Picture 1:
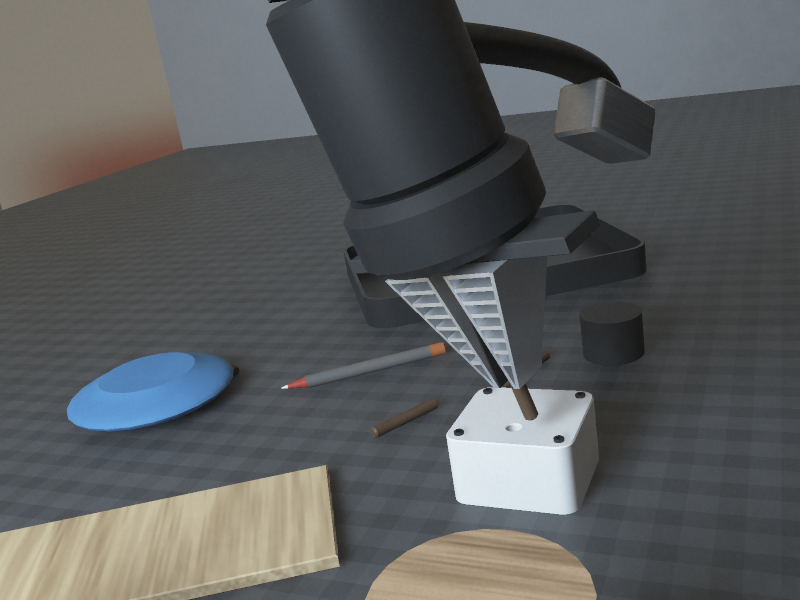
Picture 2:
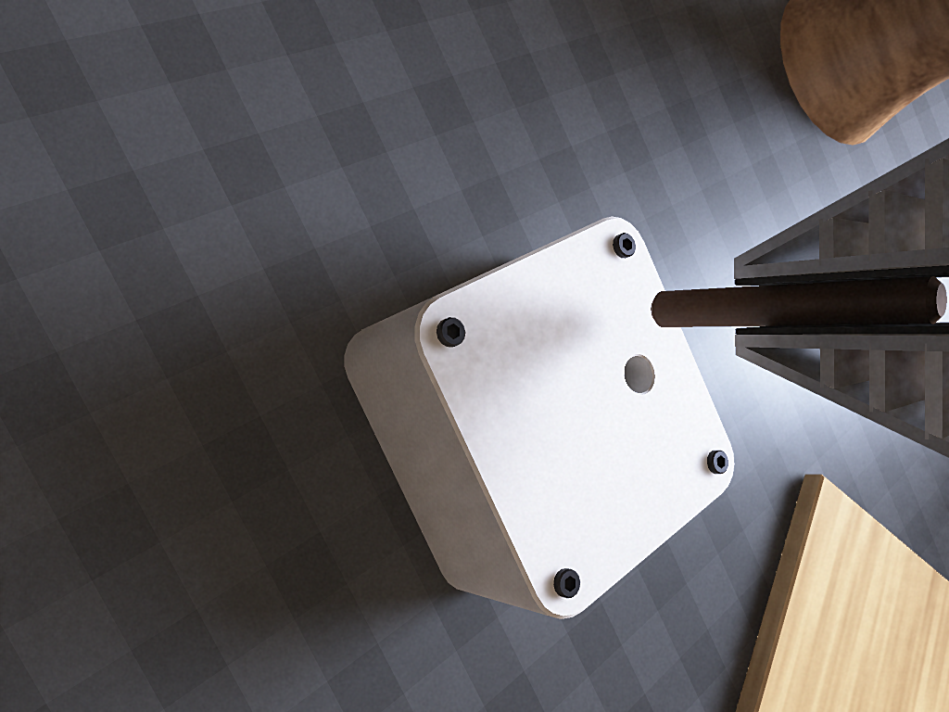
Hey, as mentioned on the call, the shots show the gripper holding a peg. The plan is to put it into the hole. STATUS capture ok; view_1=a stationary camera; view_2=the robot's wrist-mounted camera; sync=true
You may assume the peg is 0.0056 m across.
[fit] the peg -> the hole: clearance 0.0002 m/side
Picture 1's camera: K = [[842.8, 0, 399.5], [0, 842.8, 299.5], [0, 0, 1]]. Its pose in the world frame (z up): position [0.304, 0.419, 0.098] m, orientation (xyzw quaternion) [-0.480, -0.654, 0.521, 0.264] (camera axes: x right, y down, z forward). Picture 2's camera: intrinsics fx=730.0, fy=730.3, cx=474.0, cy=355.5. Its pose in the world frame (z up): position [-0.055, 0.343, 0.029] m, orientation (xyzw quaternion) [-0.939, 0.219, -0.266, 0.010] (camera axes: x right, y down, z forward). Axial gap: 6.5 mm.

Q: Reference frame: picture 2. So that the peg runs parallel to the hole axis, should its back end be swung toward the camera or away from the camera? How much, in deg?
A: 11° toward

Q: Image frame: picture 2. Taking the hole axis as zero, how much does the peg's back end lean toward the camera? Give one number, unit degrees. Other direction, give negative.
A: -11

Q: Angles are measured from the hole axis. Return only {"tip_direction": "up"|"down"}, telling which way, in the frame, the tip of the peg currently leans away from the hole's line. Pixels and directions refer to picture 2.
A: {"tip_direction": "up"}

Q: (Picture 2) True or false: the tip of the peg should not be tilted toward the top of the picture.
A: True

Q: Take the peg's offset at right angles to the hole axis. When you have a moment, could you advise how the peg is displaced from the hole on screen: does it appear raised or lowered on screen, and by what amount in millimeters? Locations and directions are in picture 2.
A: Raised, 9 mm

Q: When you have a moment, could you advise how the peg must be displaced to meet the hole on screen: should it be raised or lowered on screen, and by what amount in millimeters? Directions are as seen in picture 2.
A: Lowered, 9 mm

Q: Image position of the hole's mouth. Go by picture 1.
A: (513,427)

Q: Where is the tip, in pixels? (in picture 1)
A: (532,417)

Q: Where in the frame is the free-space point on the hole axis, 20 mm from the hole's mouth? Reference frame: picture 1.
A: (507,381)

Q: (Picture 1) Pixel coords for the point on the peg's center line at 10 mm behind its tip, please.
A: (522,396)

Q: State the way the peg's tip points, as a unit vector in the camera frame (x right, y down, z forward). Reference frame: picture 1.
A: [0.40, 0.86, 0.32]

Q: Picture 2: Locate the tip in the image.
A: (657,309)

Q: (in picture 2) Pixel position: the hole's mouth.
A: (639,374)

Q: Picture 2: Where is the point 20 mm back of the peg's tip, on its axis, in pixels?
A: (784,305)

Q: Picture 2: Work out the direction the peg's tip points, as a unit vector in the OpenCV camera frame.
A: [-0.67, -0.02, 0.74]

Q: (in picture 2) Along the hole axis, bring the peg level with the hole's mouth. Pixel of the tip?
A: (629,316)

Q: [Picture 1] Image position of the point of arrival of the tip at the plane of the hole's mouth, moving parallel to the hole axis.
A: (534,432)

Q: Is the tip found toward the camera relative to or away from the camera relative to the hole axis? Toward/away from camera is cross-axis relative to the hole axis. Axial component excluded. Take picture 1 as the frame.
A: toward
